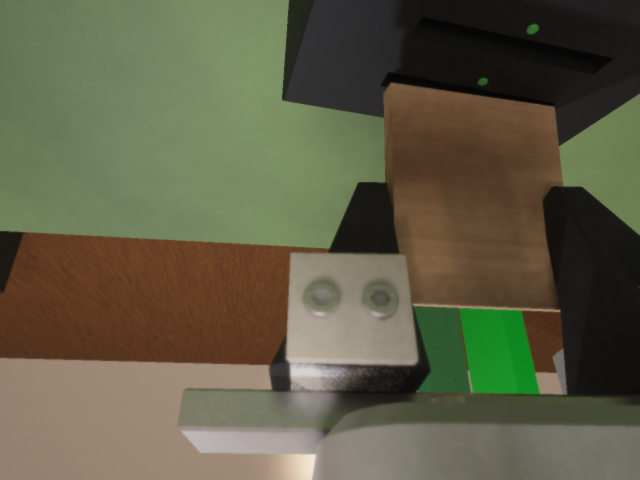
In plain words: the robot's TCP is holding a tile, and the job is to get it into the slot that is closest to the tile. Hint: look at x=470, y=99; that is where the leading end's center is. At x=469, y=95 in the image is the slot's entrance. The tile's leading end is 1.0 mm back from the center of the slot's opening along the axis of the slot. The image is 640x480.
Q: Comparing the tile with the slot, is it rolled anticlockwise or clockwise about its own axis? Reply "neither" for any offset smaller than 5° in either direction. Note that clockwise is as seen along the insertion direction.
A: neither
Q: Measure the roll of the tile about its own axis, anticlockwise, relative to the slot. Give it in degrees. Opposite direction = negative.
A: 0
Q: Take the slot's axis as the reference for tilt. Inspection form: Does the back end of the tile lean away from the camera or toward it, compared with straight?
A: The back end leans 4° away from the camera.
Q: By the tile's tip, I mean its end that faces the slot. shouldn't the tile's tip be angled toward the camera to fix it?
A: no
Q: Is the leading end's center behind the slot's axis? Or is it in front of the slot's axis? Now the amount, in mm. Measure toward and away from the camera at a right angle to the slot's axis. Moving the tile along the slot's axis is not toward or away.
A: behind, 0.3 mm
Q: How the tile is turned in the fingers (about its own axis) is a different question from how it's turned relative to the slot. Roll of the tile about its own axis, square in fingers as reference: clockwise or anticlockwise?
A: clockwise
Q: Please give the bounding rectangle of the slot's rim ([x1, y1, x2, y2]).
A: [379, 71, 556, 115]
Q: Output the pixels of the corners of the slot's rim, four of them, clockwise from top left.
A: x=388, y=71, x=556, y=103, x=540, y=115, x=379, y=86
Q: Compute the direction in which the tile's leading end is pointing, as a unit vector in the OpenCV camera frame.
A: [0.02, -0.97, 0.23]
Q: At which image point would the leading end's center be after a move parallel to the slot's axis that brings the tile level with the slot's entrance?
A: x=470, y=95
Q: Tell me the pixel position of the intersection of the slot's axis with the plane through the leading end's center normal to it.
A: x=469, y=99
